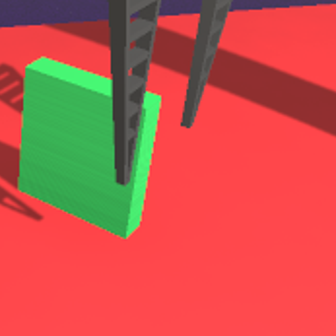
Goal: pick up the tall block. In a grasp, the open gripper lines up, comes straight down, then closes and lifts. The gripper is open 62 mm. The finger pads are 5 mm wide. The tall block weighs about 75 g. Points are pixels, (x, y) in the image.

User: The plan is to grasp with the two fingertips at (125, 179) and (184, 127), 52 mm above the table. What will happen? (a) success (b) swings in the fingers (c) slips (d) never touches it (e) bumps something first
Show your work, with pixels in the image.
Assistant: Way in: clear.
Between the pads: nothing. They close 3 mm to the side of it.
Answer: d
